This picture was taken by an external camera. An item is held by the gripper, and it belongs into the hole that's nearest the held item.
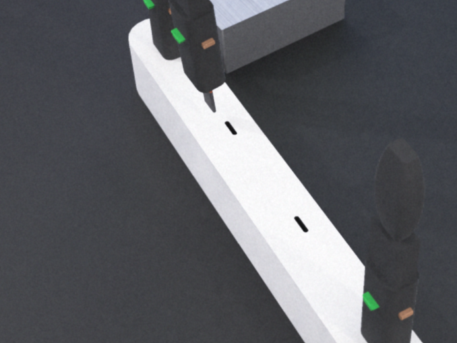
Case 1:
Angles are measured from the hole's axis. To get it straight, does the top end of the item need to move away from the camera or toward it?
Away
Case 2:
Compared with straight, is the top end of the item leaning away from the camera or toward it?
Toward
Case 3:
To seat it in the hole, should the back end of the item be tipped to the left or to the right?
right
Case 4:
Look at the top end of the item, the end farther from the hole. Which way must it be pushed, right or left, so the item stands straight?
Right
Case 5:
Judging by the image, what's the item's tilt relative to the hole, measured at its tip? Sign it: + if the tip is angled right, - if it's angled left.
3.0°
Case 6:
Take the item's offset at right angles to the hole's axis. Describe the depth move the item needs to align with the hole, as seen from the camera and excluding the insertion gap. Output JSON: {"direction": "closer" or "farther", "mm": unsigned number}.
{"direction": "closer", "mm": 4}
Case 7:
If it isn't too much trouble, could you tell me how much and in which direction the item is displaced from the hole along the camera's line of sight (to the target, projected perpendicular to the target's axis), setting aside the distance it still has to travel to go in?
4 mm away from the camera
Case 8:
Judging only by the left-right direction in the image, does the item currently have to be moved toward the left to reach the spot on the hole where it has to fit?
No
